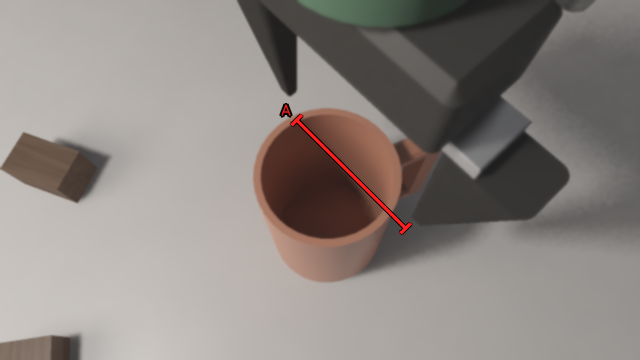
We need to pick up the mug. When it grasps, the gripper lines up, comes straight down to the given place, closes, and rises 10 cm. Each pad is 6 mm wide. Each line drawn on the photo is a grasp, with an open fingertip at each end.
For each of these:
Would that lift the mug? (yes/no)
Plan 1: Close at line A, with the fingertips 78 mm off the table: yes
